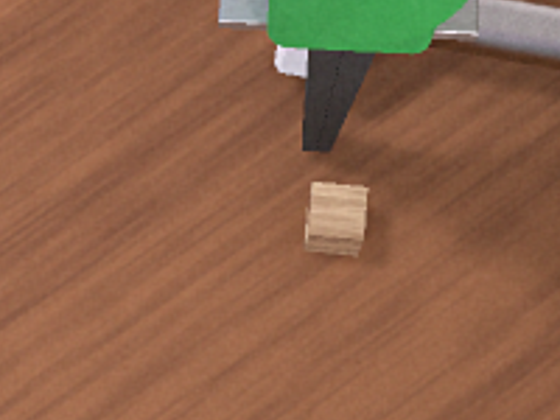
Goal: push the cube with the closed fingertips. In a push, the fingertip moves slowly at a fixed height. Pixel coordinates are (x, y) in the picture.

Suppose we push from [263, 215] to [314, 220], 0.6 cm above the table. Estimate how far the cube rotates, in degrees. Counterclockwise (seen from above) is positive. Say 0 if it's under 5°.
0

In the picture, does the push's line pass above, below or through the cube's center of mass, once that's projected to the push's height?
Through it

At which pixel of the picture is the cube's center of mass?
[335, 219]

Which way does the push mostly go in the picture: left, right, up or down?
right
